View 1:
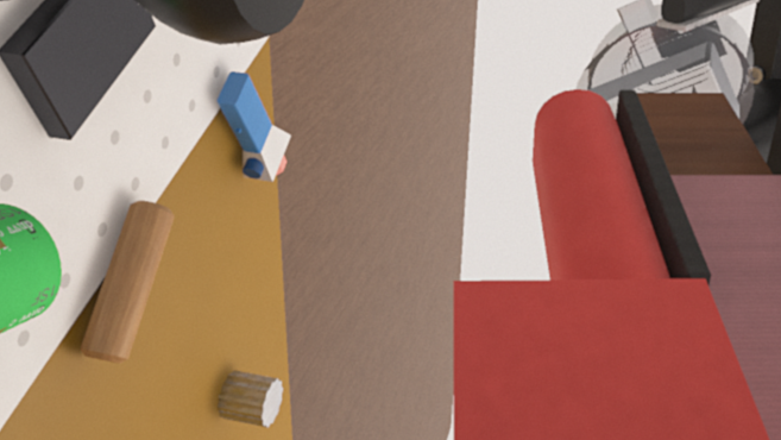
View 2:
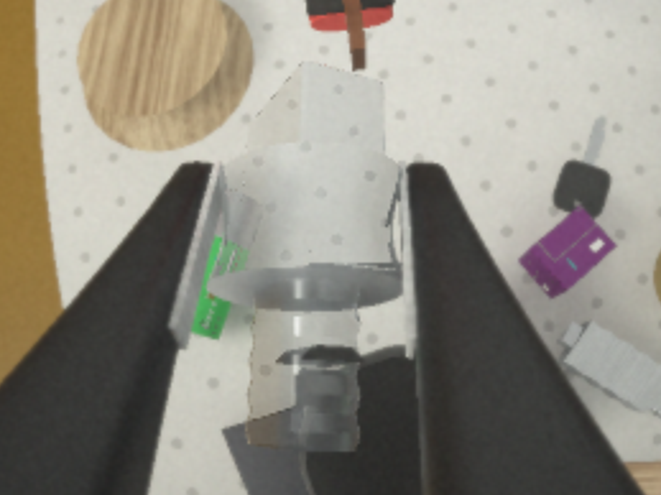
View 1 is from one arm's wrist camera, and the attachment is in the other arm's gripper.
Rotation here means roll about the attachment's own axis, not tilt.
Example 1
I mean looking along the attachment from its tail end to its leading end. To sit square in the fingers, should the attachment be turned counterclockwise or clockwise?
counterclockwise
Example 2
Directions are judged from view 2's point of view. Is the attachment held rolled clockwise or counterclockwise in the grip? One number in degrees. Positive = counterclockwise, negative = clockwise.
-30
